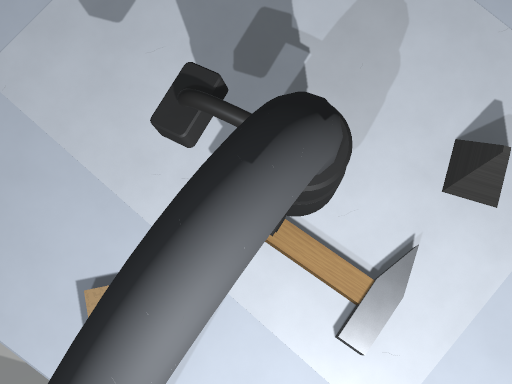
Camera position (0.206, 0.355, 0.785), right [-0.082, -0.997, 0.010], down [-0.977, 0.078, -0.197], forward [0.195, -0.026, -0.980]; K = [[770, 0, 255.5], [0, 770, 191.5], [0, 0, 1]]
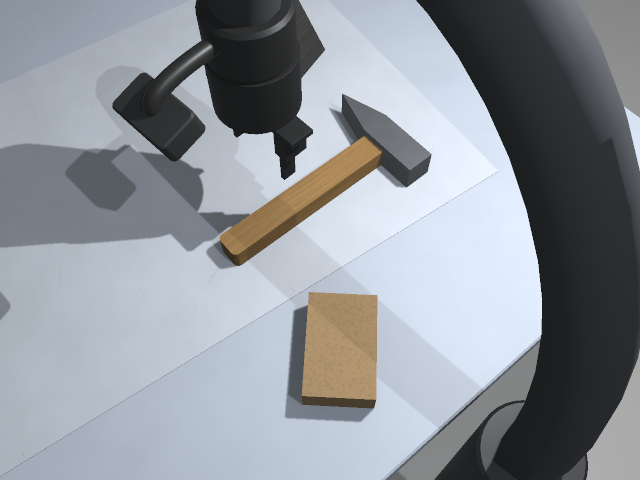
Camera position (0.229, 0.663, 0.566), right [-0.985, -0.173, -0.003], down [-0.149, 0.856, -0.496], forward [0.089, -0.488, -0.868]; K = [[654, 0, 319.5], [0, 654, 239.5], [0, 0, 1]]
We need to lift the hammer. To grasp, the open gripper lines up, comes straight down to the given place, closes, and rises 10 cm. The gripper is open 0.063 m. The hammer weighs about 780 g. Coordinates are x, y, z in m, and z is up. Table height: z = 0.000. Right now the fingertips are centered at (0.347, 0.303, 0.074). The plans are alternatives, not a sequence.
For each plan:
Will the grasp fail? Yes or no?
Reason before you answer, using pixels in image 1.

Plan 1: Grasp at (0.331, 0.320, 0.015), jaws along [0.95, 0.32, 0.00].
Open fingertips: (259, 190) and (284, 246)
Their height above the table: 0.015 m
Way in: a finger hits the hammer at (282, 250).
Answer: Yes

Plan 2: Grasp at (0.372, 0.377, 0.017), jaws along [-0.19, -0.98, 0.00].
Open fingertips: (182, 179) and (244, 186)
Their height above the table: 0.017 m
Way in: a finger hits the hammer at (244, 190).
Answer: Yes
